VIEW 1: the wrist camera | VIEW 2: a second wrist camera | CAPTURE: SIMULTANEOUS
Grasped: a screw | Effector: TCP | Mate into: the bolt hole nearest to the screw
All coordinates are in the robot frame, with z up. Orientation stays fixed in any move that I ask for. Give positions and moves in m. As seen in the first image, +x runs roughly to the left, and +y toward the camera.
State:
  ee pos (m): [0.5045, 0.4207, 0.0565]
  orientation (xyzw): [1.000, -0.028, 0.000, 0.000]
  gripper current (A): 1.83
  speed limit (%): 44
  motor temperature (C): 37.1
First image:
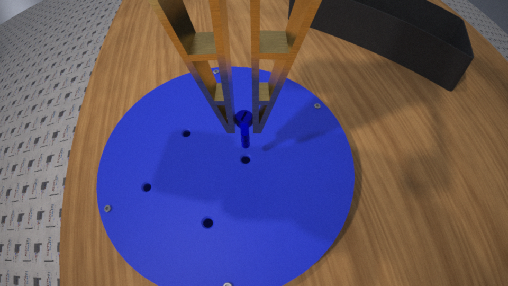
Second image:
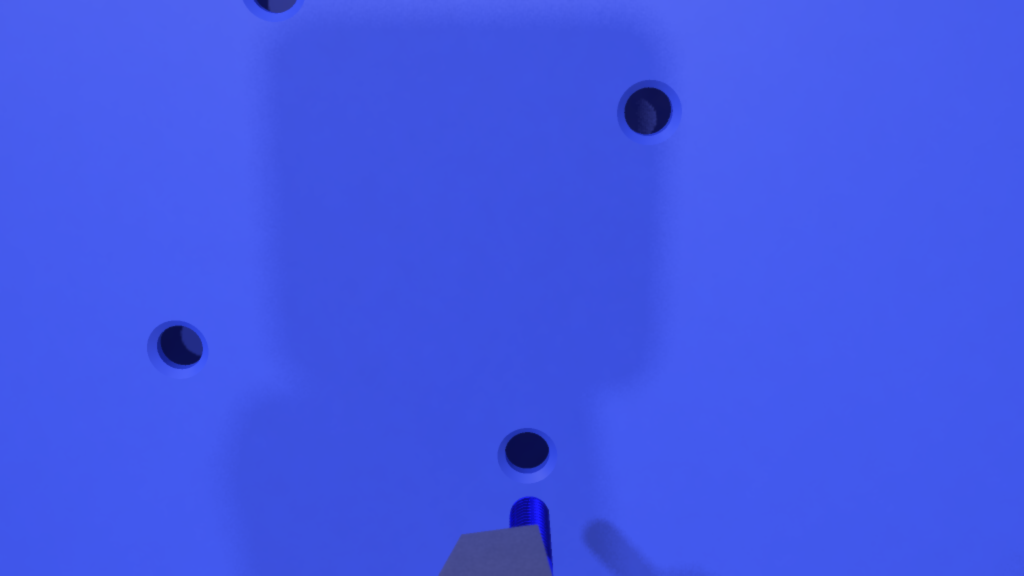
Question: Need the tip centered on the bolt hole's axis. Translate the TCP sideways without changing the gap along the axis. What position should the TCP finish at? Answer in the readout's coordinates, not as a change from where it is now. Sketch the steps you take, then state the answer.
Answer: Now at [0.5045, 0.4207, 0.0565]
Move by [0.0006, -0.0001, 0.0000]
x: 0.5045 + 0.0006 = 0.5051
y: 0.4207 - 0.0001 = 0.4206
z: 0.0565 + 0.0000 = 0.0565
Answer: [0.5051, 0.4206, 0.0565]
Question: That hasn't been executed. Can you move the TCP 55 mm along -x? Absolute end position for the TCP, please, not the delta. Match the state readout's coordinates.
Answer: [0.4495, 0.4207, 0.0565]
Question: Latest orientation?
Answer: [1.000, -0.028, 0.000, 0.000]
